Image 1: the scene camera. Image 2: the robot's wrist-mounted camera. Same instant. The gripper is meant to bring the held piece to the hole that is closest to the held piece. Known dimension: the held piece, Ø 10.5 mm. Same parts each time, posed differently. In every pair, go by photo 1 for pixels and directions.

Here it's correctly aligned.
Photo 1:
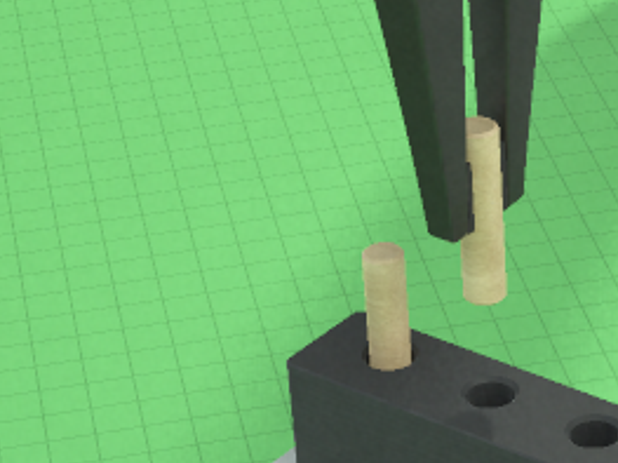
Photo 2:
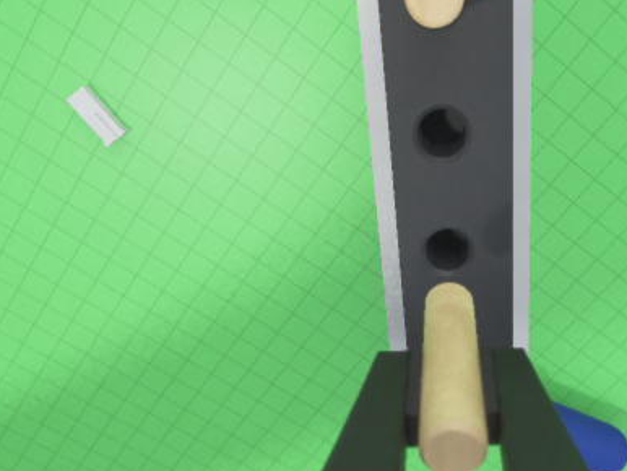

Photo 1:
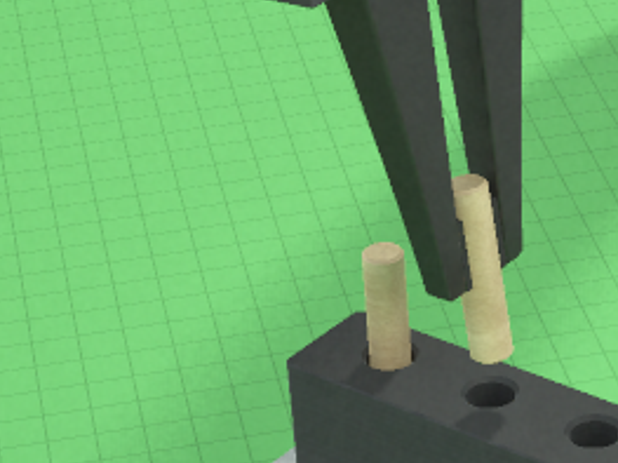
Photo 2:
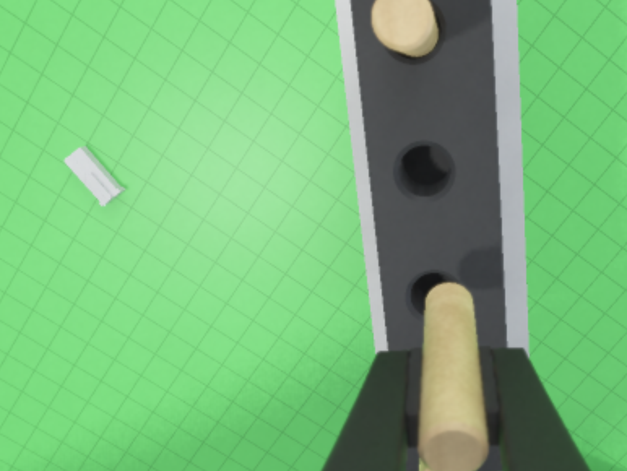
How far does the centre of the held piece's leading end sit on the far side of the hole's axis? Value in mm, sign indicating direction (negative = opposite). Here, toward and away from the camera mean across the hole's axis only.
-6
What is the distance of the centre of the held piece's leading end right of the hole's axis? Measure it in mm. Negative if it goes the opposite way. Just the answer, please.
1
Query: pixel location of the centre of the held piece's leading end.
(492,354)
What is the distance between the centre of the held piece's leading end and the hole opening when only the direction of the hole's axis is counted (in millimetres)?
14

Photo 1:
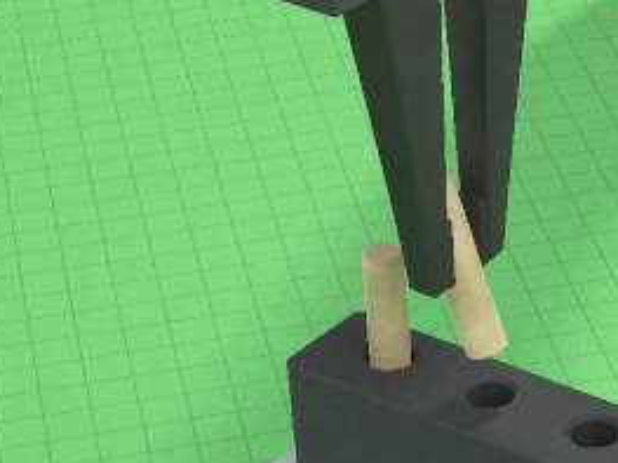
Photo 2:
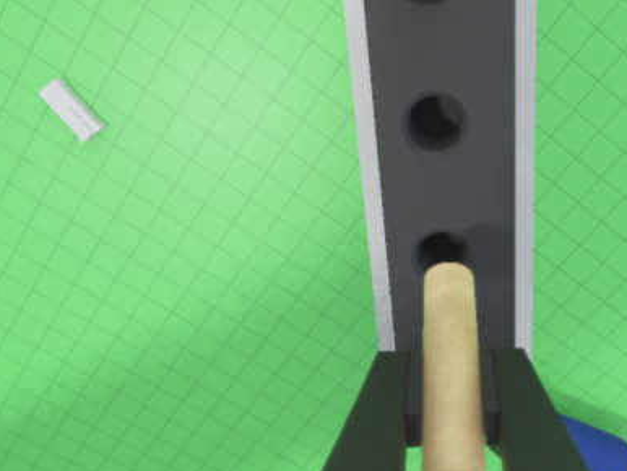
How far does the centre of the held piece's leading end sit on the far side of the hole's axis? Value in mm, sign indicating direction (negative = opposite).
-2
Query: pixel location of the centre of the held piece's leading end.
(487,351)
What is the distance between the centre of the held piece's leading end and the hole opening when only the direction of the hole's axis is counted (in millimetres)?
13
